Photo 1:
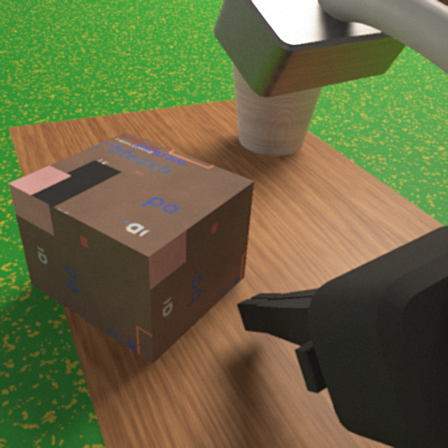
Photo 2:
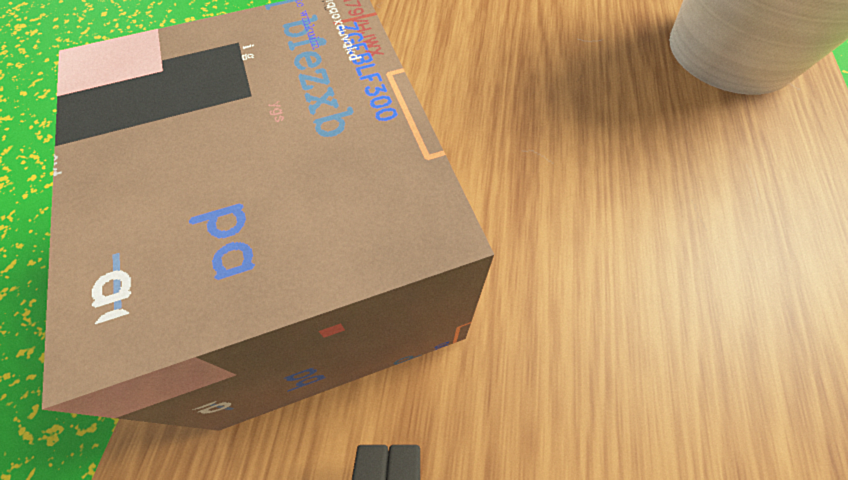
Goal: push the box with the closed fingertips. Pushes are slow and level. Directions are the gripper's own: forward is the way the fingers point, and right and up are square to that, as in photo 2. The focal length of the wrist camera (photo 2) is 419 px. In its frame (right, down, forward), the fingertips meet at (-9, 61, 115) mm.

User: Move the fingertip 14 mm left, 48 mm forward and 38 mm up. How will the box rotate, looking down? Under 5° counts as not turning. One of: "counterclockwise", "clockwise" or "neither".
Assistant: counterclockwise
